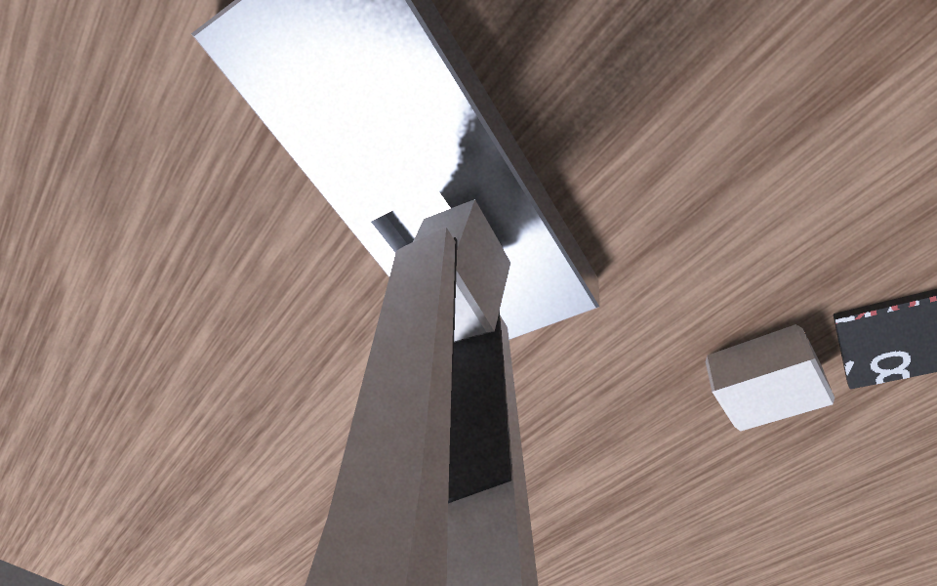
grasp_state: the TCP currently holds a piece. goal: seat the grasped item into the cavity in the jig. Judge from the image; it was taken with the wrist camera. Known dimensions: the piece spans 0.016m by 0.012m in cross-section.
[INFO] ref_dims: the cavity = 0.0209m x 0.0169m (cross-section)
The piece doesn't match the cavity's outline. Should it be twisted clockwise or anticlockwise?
anticlockwise
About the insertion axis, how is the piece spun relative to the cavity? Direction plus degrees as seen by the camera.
CW 3°
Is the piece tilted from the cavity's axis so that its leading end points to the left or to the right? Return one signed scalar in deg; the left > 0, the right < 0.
-4
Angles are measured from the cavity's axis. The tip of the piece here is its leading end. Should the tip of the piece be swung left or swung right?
It should be swung left.
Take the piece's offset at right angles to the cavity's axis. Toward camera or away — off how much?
5 mm toward the camera.
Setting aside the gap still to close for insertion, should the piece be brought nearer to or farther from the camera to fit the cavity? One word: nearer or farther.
farther
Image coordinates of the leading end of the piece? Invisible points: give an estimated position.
[468, 238]
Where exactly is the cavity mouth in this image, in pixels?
[430, 243]
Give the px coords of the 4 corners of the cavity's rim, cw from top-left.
[370, 221], [436, 188], [490, 264], [425, 291]
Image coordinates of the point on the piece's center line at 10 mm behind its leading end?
[458, 266]
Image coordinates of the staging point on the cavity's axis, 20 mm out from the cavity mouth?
[412, 303]
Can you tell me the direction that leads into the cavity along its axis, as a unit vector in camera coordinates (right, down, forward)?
[0.13, -0.62, 0.77]
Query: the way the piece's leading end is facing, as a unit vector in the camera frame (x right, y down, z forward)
[0.19, -0.61, 0.77]
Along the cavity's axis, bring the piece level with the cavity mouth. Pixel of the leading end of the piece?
[469, 232]
